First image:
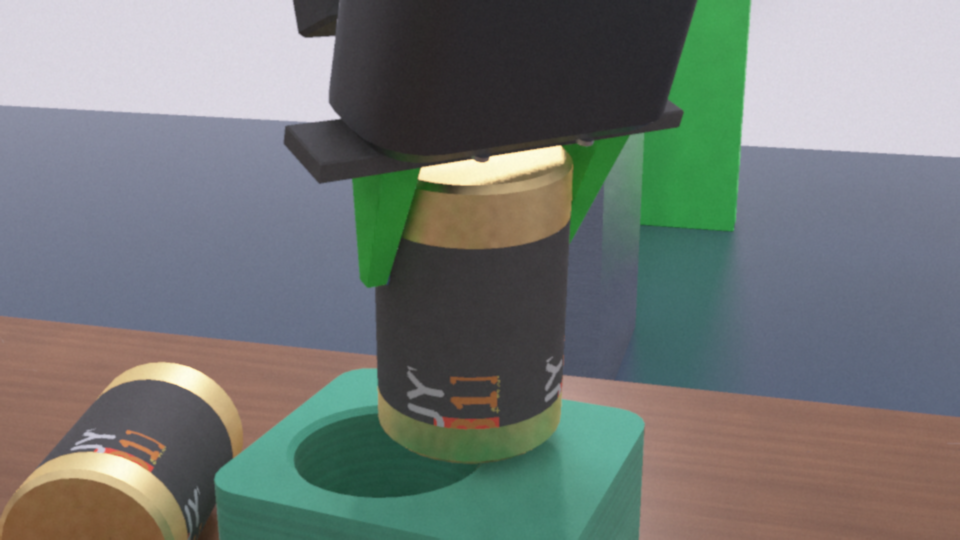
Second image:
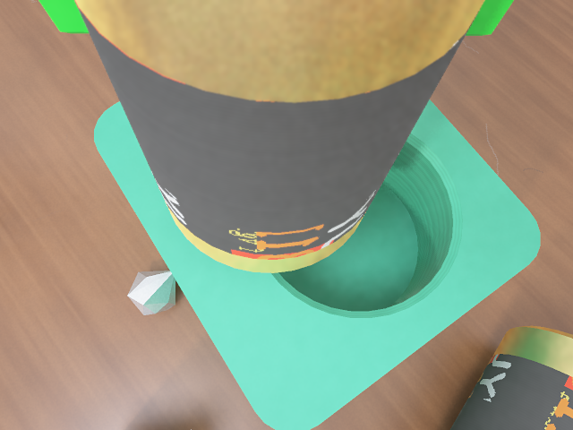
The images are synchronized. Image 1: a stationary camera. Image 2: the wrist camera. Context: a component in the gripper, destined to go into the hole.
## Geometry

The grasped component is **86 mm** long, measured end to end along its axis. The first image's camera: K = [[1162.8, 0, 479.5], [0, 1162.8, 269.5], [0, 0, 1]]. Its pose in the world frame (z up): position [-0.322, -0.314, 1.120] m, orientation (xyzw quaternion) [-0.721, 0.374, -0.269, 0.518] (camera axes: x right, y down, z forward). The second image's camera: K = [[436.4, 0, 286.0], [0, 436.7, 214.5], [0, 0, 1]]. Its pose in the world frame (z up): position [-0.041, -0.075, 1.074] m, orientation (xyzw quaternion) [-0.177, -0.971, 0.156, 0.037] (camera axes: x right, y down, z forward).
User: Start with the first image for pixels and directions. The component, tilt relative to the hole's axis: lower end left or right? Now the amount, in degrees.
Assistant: 1° left

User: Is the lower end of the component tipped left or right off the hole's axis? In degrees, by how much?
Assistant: 1° left

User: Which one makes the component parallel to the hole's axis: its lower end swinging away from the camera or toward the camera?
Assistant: toward

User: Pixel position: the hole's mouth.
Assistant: (388,447)

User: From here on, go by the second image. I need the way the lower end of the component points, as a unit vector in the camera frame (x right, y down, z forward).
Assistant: [-0.06, 0.40, 0.91]

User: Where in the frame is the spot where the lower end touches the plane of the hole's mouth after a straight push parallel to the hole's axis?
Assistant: (268,185)

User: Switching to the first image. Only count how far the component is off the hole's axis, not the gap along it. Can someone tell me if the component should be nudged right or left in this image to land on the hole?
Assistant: It should be nudged left.

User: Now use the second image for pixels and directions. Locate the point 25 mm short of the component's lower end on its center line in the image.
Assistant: (270,123)

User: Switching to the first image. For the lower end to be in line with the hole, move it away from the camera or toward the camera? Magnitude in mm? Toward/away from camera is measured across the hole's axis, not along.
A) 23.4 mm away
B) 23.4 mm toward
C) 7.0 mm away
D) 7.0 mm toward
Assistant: D

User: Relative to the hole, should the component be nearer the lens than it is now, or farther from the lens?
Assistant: Nearer

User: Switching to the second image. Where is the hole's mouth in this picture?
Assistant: (356,209)

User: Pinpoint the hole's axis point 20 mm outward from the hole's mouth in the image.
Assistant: (369,182)

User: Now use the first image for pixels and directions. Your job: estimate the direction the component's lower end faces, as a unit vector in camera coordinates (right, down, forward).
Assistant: [-0.01, 0.91, 0.41]

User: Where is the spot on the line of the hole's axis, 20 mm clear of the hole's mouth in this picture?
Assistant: (386,387)

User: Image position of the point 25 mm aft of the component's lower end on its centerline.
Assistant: (470,344)

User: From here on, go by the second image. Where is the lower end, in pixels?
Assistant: (268,176)

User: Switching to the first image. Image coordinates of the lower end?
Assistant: (469,416)

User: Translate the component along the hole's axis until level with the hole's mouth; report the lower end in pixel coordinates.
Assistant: (469,435)

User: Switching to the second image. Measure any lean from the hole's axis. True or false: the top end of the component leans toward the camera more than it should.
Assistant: False

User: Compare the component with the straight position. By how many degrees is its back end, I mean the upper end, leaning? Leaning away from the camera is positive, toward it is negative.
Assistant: +6°

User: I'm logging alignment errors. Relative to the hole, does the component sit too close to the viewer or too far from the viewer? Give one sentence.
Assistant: It sits too far from the viewer.

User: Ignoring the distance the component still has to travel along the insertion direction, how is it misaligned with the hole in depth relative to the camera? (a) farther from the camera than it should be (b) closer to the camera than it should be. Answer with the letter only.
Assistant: a
